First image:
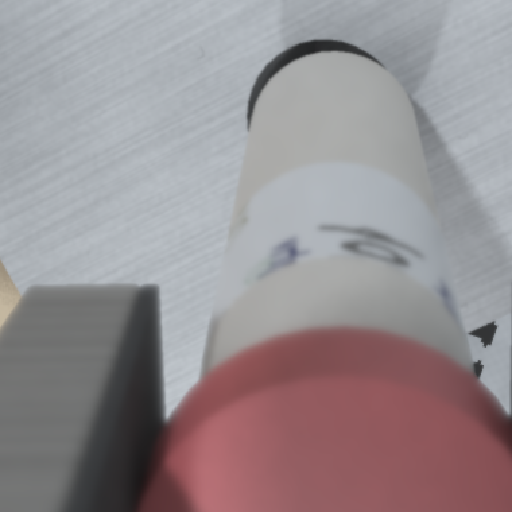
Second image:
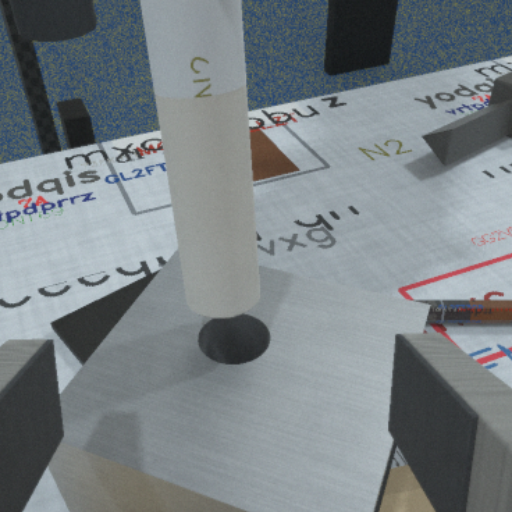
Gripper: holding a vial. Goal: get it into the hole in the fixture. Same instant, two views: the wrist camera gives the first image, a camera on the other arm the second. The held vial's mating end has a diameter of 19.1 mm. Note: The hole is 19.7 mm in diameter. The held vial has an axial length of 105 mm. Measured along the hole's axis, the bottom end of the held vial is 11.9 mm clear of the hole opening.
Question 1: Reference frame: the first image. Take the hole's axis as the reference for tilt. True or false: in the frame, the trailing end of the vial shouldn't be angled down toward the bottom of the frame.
True
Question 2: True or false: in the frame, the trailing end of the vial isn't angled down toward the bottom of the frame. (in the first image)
False
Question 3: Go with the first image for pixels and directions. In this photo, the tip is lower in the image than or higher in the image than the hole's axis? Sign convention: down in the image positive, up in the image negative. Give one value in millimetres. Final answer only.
-1
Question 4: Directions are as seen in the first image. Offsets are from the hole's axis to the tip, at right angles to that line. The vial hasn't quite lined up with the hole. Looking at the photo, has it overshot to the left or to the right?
It has overshot to the right.
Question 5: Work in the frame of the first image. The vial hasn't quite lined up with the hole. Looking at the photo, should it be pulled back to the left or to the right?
It should be pulled back to the left.
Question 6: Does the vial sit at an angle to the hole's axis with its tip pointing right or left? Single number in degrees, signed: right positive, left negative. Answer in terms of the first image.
-9
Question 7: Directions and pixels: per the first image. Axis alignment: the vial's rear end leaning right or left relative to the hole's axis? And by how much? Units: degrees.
Right, 9°
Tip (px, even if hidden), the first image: [333, 131]
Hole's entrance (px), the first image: [325, 120]
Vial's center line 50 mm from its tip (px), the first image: [335, 264]
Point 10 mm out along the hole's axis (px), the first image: [311, 133]
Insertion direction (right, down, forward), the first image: [0.14, -0.24, 0.96]
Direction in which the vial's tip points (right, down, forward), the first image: [-0.01, -0.31, 0.95]
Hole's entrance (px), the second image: [234, 337]
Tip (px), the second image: [223, 300]
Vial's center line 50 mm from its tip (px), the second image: [201, 96]
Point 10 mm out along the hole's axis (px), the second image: [232, 310]
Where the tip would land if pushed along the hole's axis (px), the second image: [226, 333]
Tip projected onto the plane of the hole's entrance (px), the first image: [348, 116]
